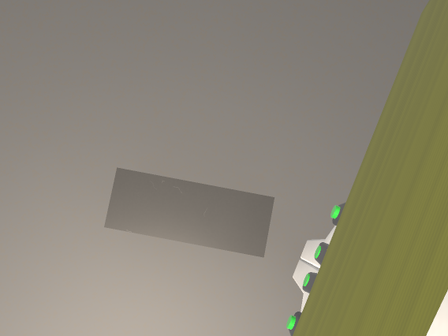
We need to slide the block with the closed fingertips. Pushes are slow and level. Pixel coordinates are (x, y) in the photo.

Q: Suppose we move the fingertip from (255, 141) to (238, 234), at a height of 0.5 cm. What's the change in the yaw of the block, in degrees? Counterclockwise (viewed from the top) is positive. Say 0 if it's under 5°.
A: -49
